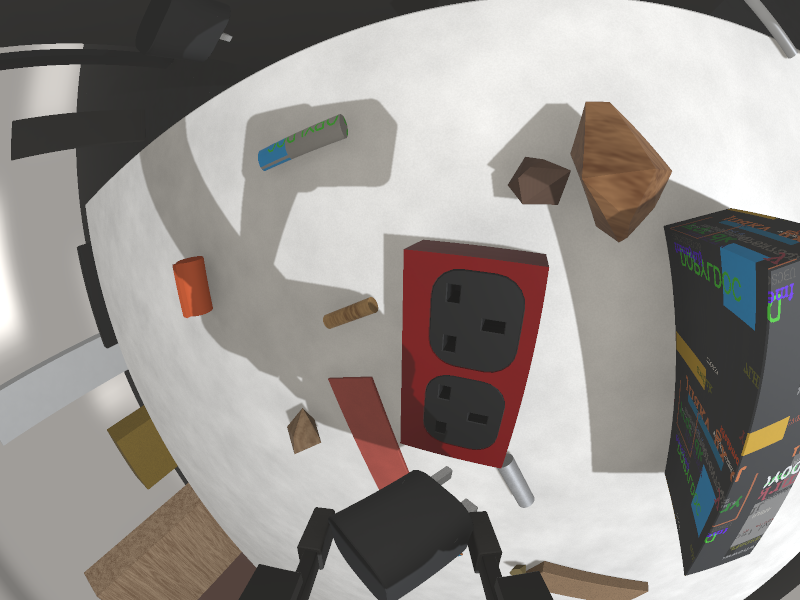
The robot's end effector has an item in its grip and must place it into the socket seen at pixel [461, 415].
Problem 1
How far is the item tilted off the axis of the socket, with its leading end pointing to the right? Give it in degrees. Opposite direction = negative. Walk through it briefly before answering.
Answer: Leading end at [460, 495]
50 mm back along its center line: [376, 553]
If it were straight, that would be at [426, 584]
The difference has a component of 59.3 px to the left
At about 2.45 px/mm, that's 59.3 / 2.45 = 24.2 mm
Its rear end leans asin(24.2 / 50) = 29° that way, so its leading end points to the right
Answer: 29
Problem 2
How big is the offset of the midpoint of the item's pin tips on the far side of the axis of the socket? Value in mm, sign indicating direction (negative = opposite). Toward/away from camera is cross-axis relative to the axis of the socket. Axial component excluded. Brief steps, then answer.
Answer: Leading end at [460, 495], socket at [461, 415]
Gap along the axis ≈ 19.4 mm
Pushed straight in, it lands at [470, 467]
Its miss has a component of 47.7 px further from the camera
Scale that way ≈ 1.38 px/mm
Offset = 47.7 / 1.38 = 34.6 mm
Answer: 34.6
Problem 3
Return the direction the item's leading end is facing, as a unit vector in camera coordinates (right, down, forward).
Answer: [0.78, -0.21, 0.58]
